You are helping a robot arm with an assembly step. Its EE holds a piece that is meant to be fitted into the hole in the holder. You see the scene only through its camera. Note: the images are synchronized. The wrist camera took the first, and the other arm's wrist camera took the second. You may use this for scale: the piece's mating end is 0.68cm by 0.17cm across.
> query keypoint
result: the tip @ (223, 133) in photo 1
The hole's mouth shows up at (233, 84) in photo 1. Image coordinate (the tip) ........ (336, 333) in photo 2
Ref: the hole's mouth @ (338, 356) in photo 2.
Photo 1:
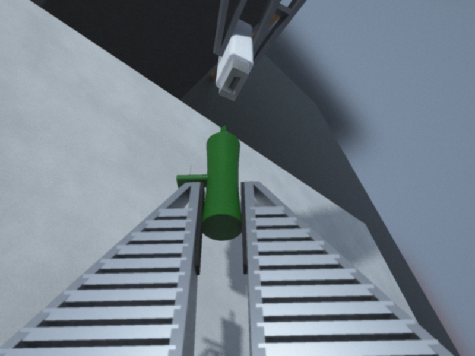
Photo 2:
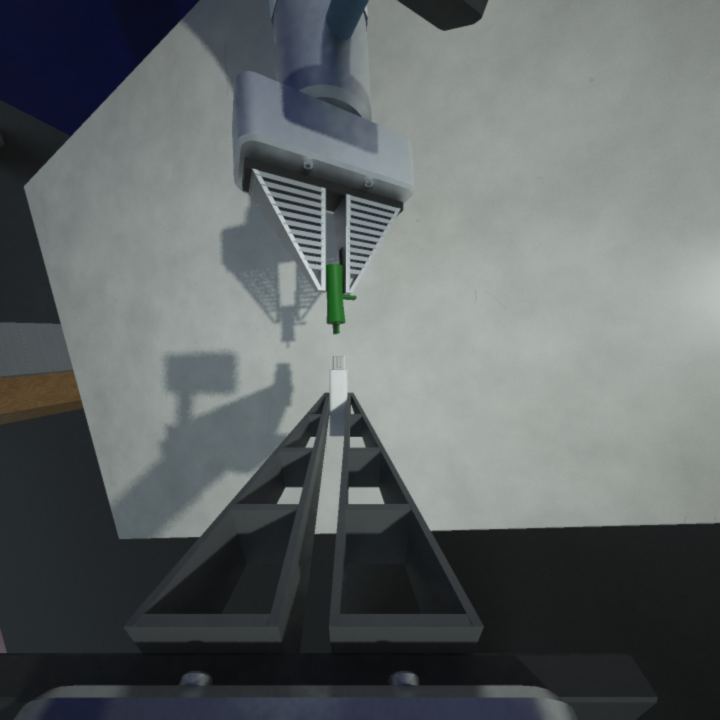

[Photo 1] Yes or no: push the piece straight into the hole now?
No. Tilt the piece's rear end 2 degrees left and 3 degrees toward the camera, pivoting on its tip. Turn it 27 degrees clockwise, as seen from its rear end. Move the piece 2.2 mm right and 10.7 mm toward the camera. Then guide it straight in.
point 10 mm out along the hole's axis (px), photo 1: (232, 100)
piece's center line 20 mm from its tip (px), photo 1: (222, 178)
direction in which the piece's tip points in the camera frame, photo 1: [-0.02, -0.72, 0.70]
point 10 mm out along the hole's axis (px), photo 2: (338, 336)
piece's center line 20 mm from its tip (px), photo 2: (334, 298)
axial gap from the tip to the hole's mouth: 12.7 mm
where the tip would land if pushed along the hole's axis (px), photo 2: (336, 356)
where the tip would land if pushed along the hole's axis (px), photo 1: (225, 112)
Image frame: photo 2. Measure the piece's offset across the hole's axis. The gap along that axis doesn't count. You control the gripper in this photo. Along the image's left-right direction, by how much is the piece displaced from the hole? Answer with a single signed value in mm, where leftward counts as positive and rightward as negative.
+1.2 mm
